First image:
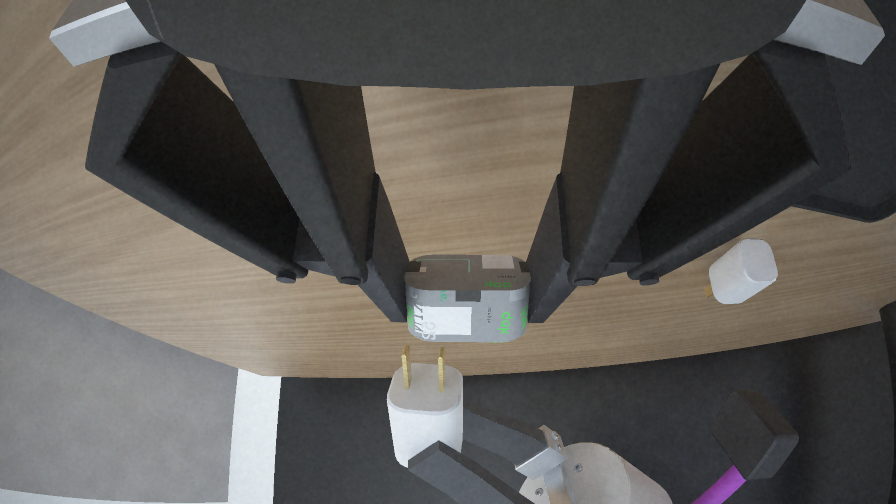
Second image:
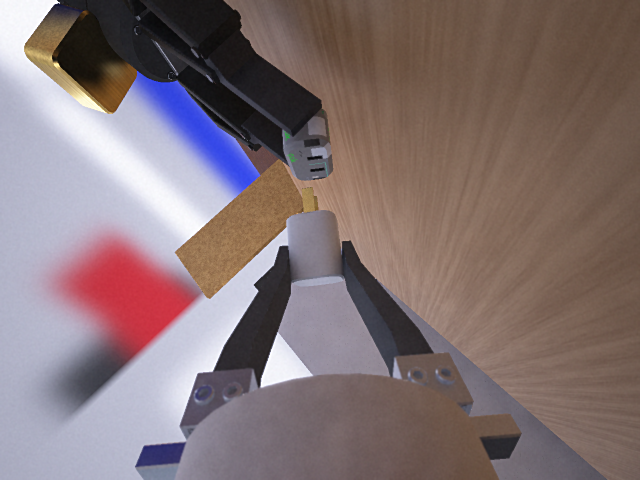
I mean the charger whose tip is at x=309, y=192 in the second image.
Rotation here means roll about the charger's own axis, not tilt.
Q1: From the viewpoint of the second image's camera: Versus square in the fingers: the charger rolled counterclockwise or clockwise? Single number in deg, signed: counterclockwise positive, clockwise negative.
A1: 9.8
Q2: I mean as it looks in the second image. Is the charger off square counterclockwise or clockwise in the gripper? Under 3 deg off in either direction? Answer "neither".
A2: counterclockwise
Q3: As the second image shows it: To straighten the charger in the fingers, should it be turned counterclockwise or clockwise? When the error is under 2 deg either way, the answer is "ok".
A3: clockwise
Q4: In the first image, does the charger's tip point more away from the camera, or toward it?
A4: toward
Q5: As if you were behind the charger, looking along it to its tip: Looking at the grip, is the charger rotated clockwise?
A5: no
